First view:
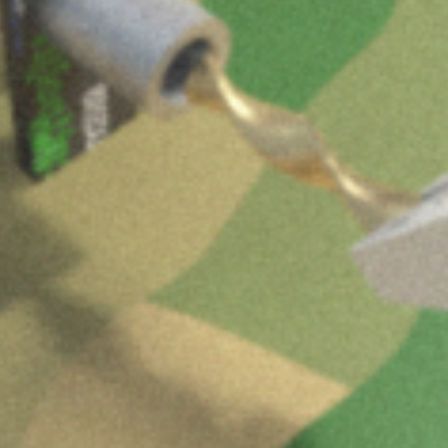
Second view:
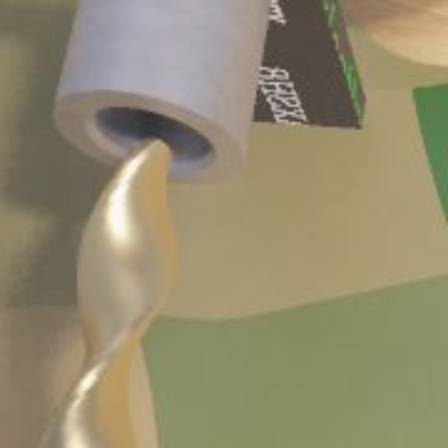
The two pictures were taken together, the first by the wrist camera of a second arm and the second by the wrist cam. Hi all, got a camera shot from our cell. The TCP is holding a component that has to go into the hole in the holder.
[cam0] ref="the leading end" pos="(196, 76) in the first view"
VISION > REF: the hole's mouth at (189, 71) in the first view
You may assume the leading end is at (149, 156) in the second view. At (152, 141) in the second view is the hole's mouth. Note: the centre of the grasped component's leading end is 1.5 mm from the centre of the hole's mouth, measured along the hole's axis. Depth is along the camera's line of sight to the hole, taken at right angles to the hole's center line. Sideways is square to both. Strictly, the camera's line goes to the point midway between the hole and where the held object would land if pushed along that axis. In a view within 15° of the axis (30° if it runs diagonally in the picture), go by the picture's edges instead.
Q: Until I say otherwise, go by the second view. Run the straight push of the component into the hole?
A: Yes. It's lined up and straight, so guide it straight in.
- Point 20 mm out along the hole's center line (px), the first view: (296, 147)
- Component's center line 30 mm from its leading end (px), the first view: (364, 195)
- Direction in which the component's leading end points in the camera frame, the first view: [-0.70, -0.54, 0.47]
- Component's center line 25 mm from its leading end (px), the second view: (95, 424)
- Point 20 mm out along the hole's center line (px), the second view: (110, 349)
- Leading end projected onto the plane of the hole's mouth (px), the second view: (152, 141)
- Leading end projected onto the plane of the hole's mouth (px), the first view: (189, 71)
